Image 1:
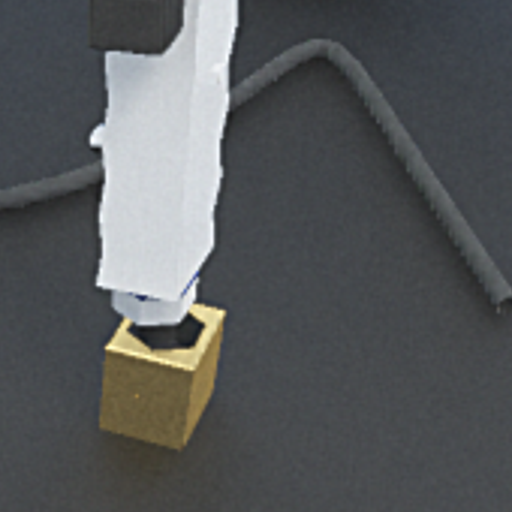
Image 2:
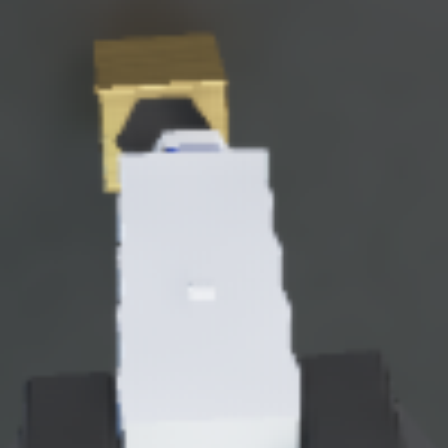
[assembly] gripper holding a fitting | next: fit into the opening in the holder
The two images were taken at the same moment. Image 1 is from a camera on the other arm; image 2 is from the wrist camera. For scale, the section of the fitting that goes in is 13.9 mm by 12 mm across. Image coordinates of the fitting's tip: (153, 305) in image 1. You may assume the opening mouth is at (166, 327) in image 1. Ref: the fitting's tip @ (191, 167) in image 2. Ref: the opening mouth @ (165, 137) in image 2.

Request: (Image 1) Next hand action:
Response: Swing the fitting's rear end 2° right and 4° closer to the camera, pivoting on its tip. Move the fitting 3 mm right and 2 mm farther from the camera. Then guide it straight in.
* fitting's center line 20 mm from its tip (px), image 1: (161, 193)
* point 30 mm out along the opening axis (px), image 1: (186, 167)
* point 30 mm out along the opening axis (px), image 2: (184, 244)
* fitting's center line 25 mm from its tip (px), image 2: (198, 270)
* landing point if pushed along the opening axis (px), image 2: (187, 148)
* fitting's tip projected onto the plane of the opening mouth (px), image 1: (150, 334)
